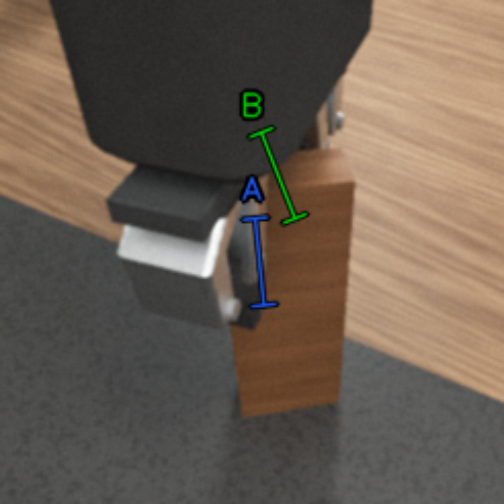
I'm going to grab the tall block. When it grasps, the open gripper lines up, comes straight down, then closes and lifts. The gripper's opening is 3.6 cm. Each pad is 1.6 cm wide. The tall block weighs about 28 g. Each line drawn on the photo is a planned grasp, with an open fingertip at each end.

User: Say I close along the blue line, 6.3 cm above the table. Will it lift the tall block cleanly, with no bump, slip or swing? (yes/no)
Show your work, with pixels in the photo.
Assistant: Open fingertips: [255, 218] and [263, 305]
Way in: clear.
The fingers overlap it by 2.9 cm from their tips.
Width at the pads: 1.5 cm
Once gripped, the pads press on it head-on.
Weight: about 28 g
Center of mass: [284, 302], 0.7 cm horizontally from the middle of where it's gripped
The pads can hold that.
Answer: yes
